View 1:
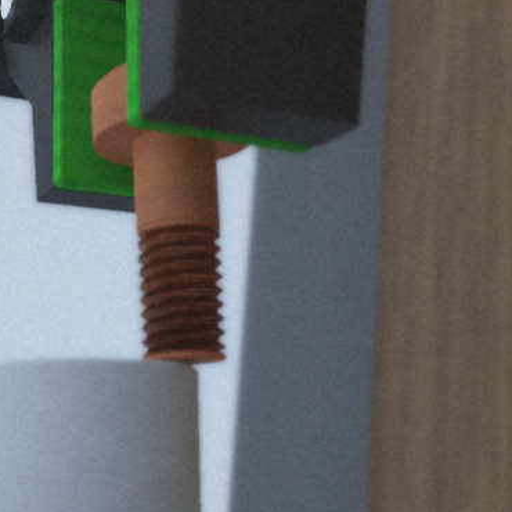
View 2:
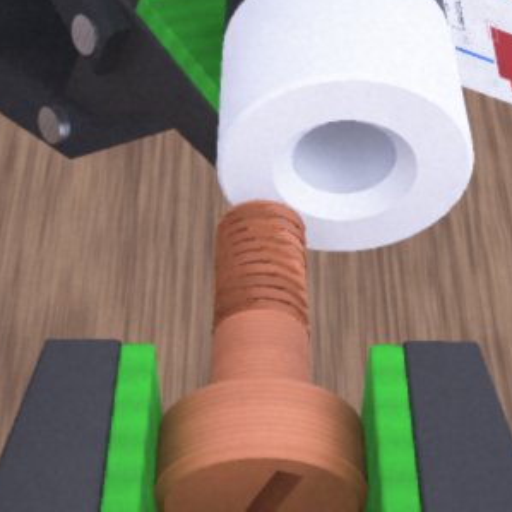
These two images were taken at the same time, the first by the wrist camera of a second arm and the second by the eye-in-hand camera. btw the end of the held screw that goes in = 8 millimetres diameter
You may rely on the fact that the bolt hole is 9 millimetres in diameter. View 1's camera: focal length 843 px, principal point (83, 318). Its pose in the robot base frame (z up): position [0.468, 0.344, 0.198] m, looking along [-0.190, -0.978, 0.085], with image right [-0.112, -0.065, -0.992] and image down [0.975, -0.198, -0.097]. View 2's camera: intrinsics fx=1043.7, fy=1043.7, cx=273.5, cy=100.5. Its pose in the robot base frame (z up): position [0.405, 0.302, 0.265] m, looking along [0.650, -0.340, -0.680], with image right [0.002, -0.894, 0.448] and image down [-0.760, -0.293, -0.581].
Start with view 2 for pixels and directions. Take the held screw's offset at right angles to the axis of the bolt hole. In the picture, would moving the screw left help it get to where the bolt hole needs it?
No
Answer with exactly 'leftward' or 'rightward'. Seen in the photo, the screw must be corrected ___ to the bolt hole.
rightward
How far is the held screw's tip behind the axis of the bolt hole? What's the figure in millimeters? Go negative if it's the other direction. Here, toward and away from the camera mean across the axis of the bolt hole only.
6.6
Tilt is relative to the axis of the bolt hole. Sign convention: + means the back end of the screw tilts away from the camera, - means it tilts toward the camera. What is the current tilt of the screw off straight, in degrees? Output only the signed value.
-2
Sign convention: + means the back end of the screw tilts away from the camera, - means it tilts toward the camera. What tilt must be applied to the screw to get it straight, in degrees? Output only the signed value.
+2
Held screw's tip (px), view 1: (184, 362)
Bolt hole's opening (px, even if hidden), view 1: (83, 369)
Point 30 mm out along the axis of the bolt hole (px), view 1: (83, 68)
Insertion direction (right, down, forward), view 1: [0.00, 0.99, -0.15]
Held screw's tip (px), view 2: (260, 227)
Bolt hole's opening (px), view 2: (344, 172)
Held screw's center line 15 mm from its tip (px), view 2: (260, 371)
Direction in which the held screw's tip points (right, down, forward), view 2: [-0.01, -0.66, 0.75]
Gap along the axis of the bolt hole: 0.3 mm
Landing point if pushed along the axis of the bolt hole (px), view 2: (260, 225)
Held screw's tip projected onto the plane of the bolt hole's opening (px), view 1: (184, 365)
